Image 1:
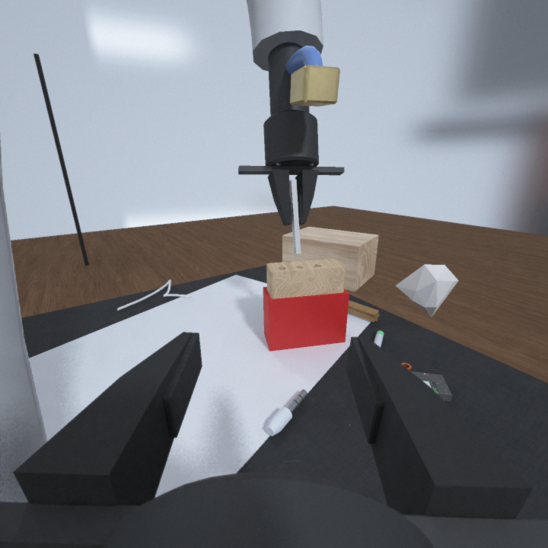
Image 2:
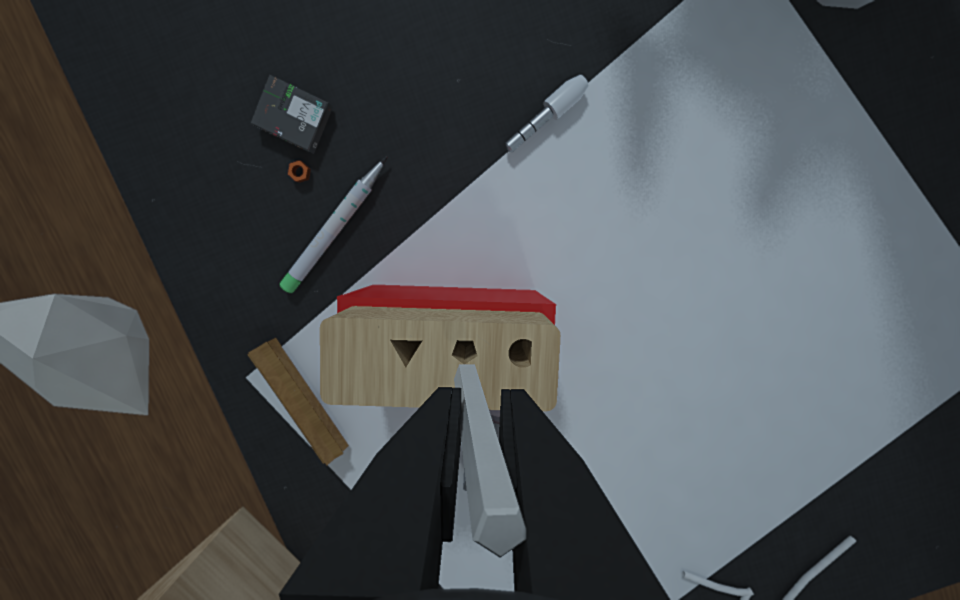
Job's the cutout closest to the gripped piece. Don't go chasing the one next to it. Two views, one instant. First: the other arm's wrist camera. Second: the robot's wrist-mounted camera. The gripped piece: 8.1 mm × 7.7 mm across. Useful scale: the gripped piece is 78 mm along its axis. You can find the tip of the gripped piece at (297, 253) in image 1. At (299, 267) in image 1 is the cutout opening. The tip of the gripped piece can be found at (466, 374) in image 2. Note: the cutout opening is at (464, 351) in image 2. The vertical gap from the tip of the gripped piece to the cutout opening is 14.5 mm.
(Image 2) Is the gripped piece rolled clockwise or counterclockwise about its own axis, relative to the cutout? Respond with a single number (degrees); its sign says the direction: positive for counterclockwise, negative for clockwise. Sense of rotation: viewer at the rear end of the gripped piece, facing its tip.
1
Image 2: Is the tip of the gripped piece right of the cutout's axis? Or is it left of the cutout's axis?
Right
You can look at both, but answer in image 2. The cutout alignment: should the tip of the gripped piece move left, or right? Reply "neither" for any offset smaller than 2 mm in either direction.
neither
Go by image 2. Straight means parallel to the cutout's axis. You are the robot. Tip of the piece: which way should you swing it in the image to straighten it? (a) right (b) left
a
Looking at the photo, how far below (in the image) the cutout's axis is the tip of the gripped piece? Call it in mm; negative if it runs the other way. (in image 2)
4
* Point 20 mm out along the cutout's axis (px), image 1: (299, 249)
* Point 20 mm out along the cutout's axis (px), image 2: (463, 366)
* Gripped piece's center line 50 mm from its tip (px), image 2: (482, 445)
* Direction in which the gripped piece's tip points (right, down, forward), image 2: [-0.10, -0.12, 0.99]
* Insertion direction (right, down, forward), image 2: [-0.01, -0.12, 0.99]
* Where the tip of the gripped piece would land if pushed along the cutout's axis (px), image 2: (467, 362)
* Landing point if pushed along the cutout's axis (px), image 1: (297, 266)
